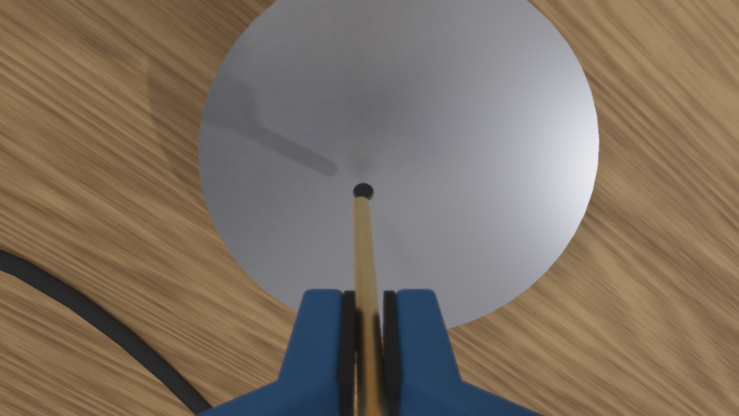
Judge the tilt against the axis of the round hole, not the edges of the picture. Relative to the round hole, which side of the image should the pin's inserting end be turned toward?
Right

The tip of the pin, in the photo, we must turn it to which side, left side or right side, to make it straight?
right

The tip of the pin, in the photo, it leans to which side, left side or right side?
left

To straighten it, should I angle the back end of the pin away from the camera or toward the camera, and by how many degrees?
Toward the camera, 3 degrees

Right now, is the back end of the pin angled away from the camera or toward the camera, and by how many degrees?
Away from the camera, 3 degrees

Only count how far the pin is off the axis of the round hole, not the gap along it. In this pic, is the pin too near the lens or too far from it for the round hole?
Too near

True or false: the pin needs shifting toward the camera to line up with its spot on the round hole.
False
